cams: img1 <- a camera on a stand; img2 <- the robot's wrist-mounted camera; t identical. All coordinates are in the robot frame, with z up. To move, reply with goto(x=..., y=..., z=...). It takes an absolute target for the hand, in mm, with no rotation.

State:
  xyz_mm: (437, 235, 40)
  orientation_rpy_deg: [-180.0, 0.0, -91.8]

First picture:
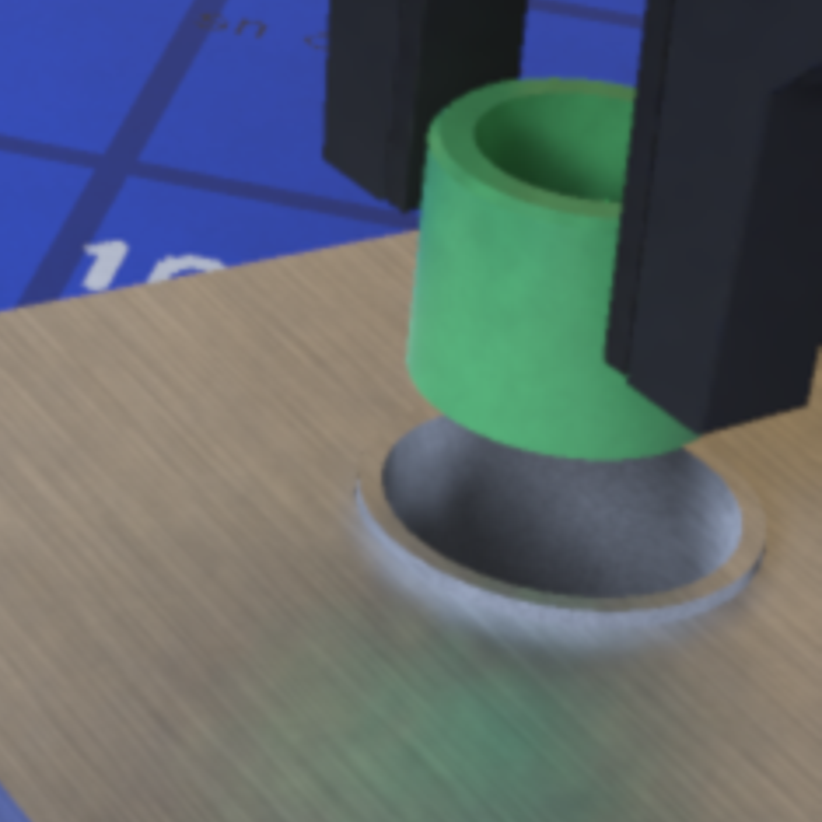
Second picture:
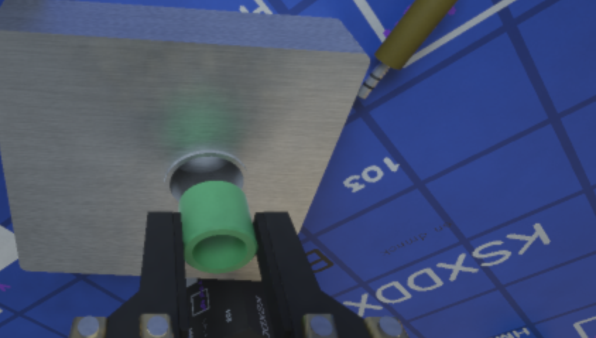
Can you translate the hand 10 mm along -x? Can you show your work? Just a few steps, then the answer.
Now at (437, 235, 40)
Move by (-10, 0, 0)
x: 437 - 10 = 427
y: 235 + 0 = 235
z: 40 + 0 = 40
=> goto(x=427, y=235, z=40)
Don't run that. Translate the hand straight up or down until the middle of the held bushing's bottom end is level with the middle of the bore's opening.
goto(x=437, y=235, z=31)
